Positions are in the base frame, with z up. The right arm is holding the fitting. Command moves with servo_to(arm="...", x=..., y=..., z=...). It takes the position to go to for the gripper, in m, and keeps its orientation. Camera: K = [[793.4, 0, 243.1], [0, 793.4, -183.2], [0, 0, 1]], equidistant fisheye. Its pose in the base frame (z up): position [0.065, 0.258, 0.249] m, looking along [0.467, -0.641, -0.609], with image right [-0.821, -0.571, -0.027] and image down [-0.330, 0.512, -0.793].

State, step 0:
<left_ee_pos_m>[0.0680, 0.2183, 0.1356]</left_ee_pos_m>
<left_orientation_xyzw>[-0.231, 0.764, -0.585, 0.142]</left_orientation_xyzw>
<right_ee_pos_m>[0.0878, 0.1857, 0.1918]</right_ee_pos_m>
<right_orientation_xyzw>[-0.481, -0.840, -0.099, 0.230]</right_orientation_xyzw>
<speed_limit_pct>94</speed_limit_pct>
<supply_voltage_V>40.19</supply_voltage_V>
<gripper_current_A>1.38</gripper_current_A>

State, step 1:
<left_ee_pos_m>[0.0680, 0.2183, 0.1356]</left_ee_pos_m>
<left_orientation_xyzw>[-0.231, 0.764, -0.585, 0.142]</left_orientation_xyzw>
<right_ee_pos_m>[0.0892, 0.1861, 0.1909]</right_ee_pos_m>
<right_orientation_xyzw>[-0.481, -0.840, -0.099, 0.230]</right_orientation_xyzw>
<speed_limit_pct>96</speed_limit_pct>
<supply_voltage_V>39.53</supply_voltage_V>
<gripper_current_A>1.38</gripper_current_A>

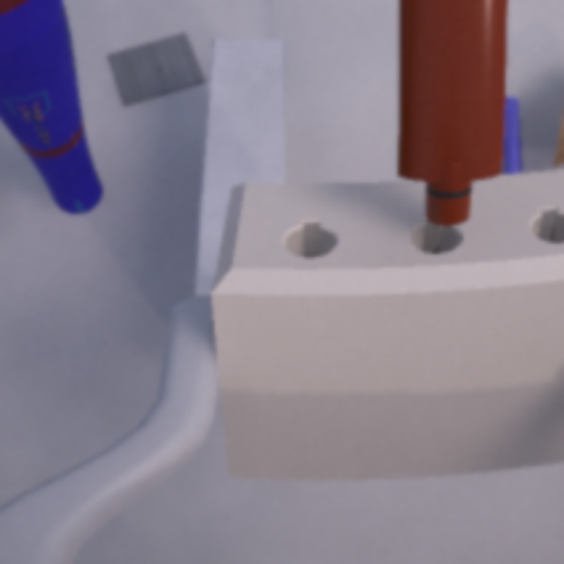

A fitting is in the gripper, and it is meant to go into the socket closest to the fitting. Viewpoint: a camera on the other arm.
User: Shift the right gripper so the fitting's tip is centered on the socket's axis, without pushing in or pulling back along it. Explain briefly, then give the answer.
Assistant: Now at [0.0892, 0.1861, 0.1909]
Move by [0.0011, 0.0007, -0.0001]
x: 0.0892 + 0.0011 = 0.0903
y: 0.1861 + 0.0007 = 0.1868
z: 0.1909 - 0.0001 = 0.1908
Answer: servo_to(arm="right", x=0.0903, y=0.1868, z=0.1908)
